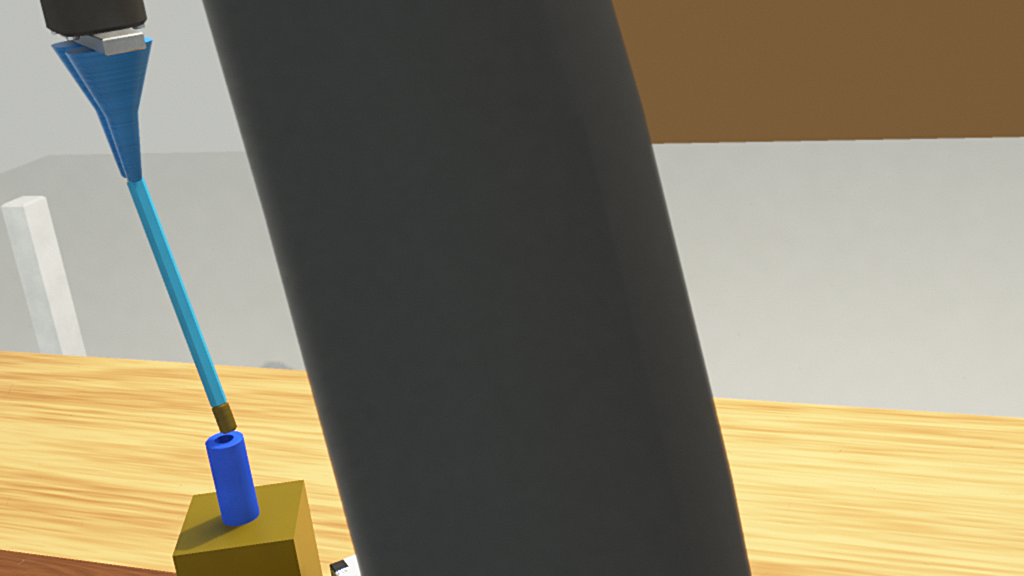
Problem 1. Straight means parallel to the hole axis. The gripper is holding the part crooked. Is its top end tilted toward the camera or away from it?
away
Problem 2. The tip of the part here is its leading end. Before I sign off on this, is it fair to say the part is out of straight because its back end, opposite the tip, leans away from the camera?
Yes
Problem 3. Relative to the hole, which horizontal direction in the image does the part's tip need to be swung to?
Left
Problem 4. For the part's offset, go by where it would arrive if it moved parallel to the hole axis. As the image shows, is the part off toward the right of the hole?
Yes
